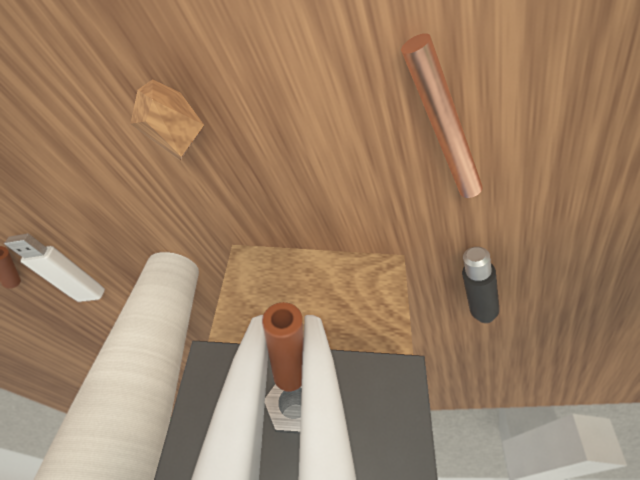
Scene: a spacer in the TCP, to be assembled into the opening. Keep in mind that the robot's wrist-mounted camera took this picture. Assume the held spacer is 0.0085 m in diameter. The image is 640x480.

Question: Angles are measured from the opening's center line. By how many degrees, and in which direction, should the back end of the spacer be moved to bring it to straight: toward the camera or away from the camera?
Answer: 3°, toward the camera
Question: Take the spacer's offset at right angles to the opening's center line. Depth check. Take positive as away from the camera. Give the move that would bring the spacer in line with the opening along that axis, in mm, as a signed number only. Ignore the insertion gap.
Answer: -2
